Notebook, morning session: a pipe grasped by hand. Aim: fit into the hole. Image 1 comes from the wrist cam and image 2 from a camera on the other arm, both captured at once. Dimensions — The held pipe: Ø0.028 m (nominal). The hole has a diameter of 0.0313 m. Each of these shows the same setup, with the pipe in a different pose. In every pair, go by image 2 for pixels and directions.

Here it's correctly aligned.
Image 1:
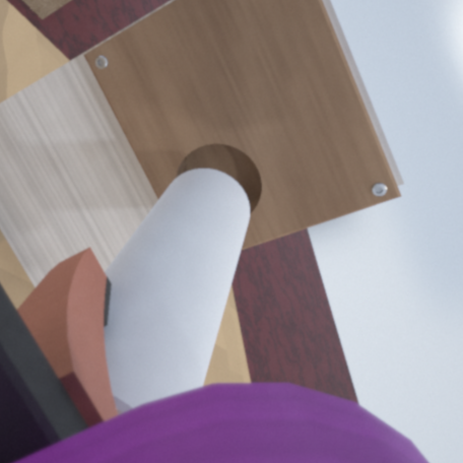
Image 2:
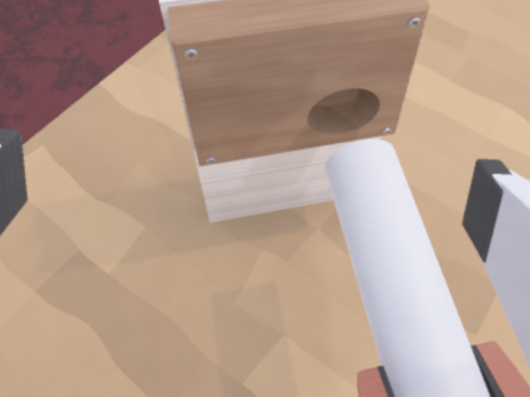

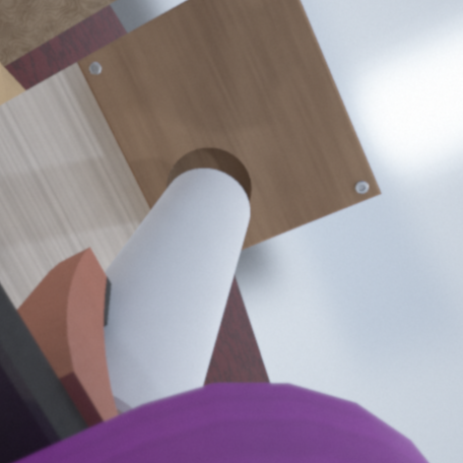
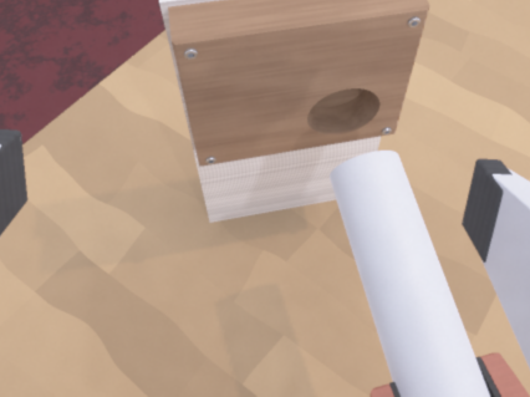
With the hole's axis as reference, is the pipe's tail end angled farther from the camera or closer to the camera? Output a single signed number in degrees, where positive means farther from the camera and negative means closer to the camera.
10
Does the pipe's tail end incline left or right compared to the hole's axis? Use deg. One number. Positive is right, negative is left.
0
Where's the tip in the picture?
(363, 166)
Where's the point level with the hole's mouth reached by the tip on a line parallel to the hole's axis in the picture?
(345, 112)
